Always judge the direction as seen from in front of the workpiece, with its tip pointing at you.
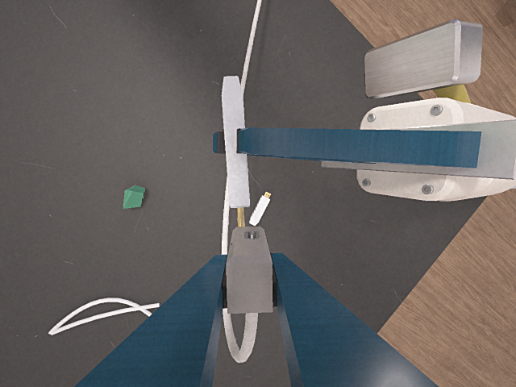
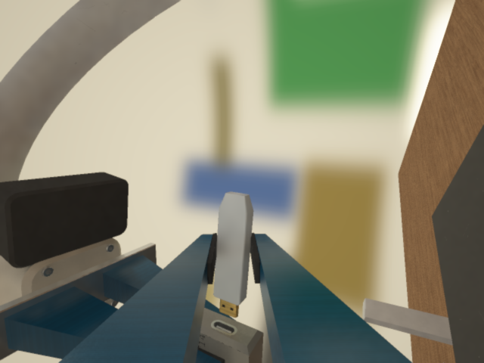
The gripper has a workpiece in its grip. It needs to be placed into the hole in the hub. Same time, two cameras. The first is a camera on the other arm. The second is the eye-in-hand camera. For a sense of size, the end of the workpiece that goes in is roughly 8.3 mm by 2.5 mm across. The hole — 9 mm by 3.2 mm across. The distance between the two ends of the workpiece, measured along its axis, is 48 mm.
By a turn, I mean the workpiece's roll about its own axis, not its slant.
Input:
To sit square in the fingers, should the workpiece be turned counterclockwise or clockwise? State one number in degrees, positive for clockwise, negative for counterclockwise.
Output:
29
